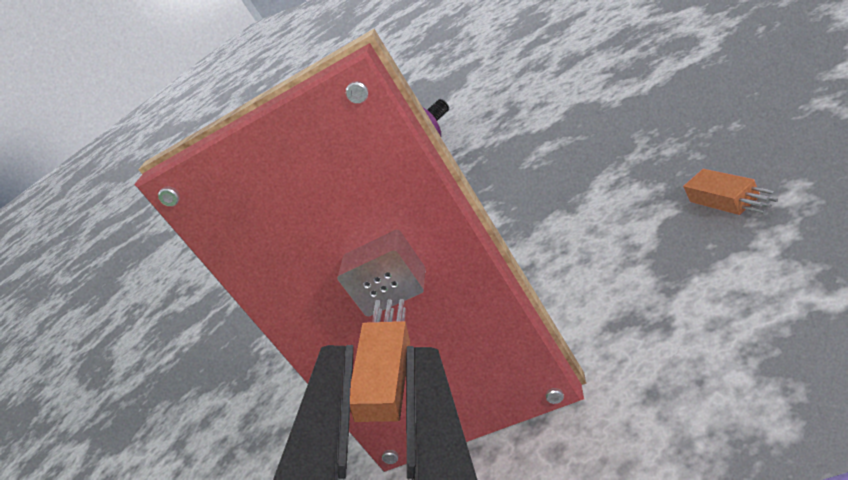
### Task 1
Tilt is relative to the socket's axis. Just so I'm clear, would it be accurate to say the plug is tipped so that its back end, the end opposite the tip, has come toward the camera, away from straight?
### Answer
No
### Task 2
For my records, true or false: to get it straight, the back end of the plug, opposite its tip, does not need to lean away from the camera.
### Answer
True
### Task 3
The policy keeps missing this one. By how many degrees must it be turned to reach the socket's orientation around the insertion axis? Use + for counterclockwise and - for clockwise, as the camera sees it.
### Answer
23°
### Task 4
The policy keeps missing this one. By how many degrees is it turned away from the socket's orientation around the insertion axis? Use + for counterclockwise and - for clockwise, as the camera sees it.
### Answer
-23°
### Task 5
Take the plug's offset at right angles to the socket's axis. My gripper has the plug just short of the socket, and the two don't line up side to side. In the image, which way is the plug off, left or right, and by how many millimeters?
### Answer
Right, 2.8 mm
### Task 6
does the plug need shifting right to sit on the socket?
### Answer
no
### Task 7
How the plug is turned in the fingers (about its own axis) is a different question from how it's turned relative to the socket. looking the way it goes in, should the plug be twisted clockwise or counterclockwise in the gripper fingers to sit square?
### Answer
clockwise
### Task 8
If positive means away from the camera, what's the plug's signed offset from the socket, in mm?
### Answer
+3.3 mm
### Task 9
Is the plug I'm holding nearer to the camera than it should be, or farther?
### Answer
It's farther than it should be.
